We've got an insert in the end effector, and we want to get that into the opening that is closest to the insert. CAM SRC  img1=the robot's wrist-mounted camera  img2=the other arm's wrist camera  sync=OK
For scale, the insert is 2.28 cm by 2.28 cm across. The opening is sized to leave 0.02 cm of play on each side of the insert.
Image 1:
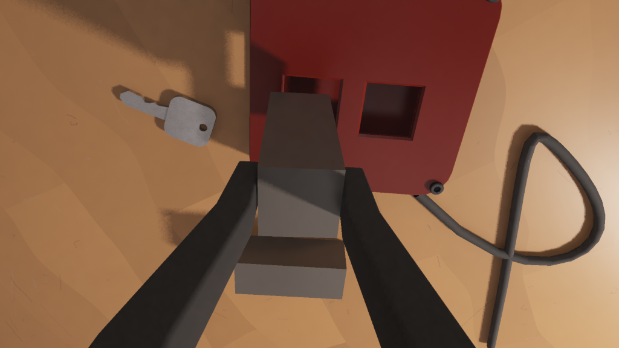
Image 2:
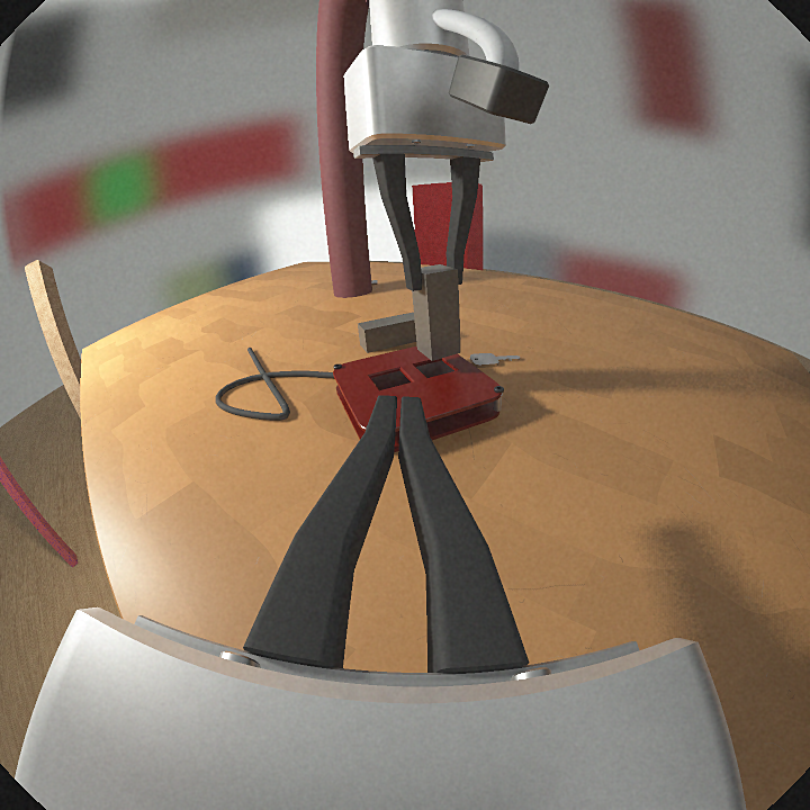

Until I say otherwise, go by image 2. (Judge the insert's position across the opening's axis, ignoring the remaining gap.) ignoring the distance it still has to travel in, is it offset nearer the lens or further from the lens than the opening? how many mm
further from the lens, 4.5 mm
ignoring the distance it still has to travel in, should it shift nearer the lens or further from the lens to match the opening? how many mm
nearer the lens, 4.5 mm
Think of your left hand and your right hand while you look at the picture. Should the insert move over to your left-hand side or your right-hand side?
It should move over to the left-hand side.
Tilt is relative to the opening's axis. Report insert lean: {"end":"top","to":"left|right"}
{"end":"top","to":"left"}
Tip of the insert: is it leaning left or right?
Right.
